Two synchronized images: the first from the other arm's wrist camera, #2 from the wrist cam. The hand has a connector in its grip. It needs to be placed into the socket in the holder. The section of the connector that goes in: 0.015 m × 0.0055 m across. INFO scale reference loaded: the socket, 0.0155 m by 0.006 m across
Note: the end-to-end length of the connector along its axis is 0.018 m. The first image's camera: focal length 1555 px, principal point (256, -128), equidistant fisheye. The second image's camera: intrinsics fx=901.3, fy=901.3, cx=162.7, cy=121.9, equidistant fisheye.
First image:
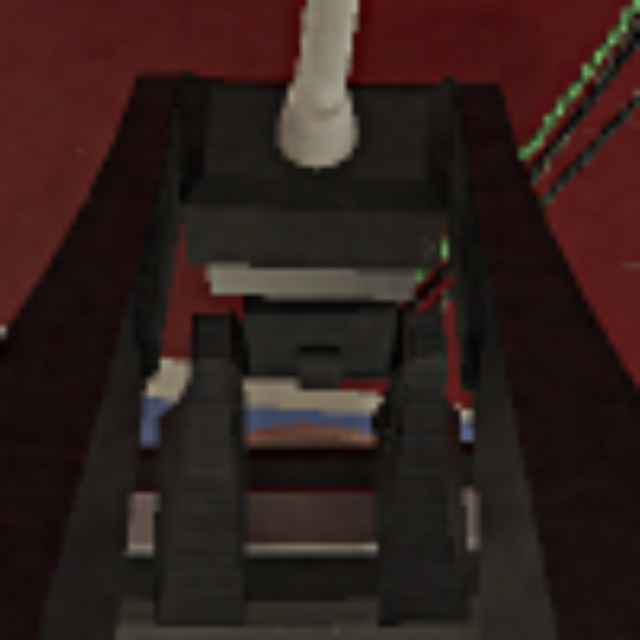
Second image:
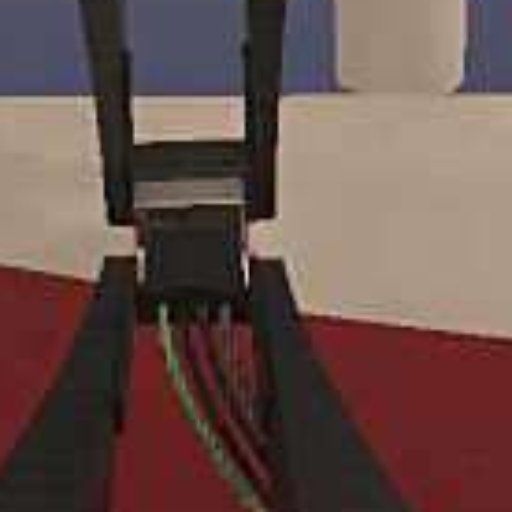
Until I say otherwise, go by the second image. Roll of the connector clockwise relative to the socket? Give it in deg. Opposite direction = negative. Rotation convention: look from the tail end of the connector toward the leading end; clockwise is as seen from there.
2.6
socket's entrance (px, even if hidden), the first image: (313, 255)
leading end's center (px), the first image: (320, 289)
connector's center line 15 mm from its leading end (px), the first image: (317, 343)
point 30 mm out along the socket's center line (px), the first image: (309, 365)
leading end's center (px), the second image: (193, 242)
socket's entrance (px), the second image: (189, 226)
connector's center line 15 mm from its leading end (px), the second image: (193, 294)
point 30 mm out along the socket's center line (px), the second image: (187, 331)
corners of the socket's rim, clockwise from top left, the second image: (142, 212), (235, 208), (235, 240), (144, 243)
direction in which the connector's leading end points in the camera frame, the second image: [0.03, -0.39, 0.92]
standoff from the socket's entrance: 6.6 mm
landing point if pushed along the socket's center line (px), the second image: (193, 222)
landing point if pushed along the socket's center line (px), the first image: (321, 261)
